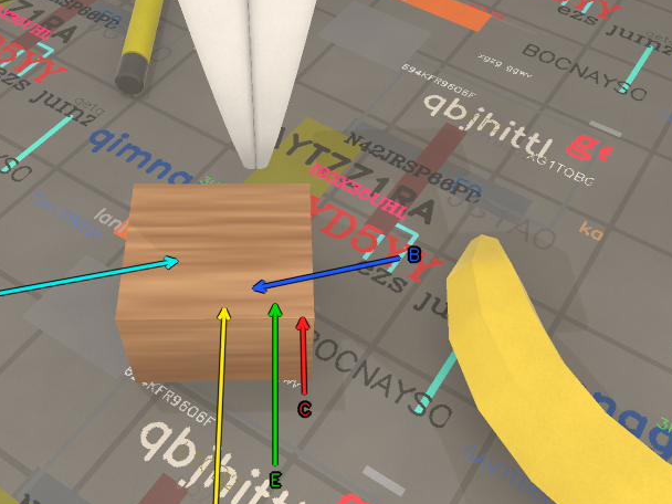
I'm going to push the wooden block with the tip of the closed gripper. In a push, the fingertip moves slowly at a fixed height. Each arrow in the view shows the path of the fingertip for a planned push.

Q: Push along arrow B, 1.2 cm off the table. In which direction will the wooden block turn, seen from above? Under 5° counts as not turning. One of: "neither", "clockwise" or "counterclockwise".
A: neither

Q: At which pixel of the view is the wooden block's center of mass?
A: [222, 282]

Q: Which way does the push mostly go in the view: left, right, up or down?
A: left

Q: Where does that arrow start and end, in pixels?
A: From [398, 258] to [255, 288]
